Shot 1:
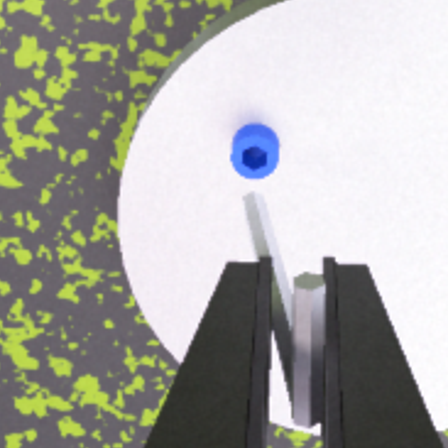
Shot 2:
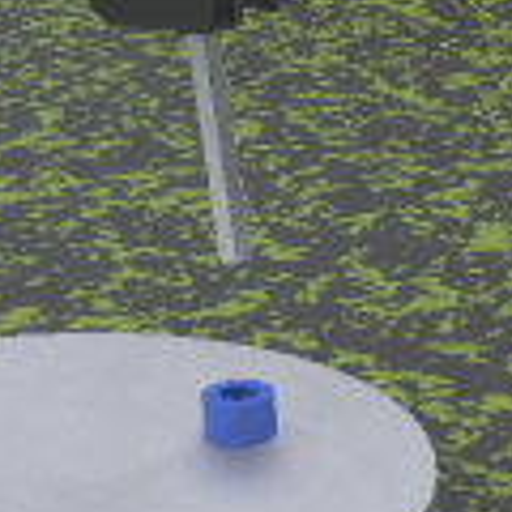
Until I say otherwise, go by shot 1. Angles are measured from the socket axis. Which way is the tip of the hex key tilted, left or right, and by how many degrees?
Left, 10 degrees

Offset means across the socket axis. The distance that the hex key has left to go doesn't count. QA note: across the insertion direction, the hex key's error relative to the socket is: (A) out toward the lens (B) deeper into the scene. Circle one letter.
A

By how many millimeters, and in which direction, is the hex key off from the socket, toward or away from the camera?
0.7 mm toward the camera

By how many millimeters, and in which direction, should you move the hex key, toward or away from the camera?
0.7 mm away from the camera
